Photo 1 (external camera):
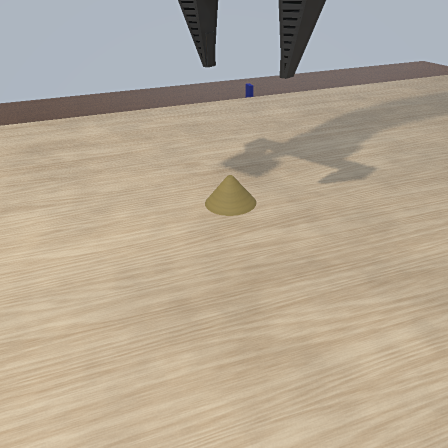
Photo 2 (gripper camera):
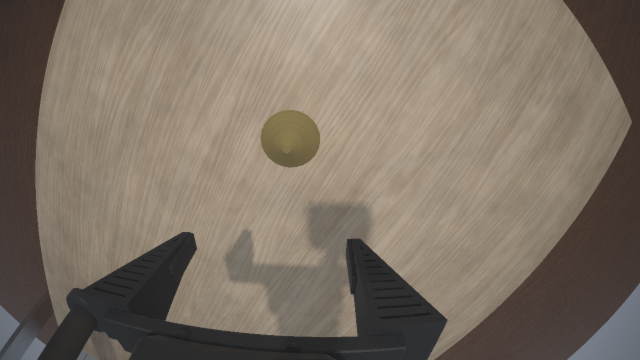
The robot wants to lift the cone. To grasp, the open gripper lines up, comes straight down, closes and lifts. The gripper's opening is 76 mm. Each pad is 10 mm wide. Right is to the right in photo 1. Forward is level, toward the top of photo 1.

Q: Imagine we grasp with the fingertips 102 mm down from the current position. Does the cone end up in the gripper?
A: No
